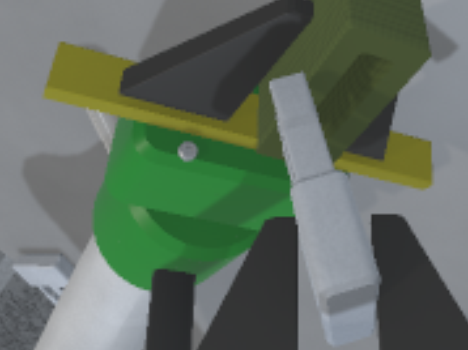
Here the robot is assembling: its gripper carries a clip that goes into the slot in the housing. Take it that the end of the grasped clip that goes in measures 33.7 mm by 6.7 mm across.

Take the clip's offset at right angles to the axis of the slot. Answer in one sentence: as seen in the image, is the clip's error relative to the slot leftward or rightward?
Its error is leftward.

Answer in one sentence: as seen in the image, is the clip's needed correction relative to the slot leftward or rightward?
Its needed correction is rightward.

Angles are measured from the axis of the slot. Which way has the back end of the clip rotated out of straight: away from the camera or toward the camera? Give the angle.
Away from the camera, 7°

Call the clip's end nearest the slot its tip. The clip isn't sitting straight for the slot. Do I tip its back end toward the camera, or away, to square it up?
Toward

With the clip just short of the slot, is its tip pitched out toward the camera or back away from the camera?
Out toward the camera

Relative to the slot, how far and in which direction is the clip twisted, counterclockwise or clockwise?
It's twisted 30° counterclockwise.

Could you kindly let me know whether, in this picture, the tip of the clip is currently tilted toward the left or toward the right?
The tip is tilted toward the left.

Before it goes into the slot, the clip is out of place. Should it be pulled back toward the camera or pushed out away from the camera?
Pushed out
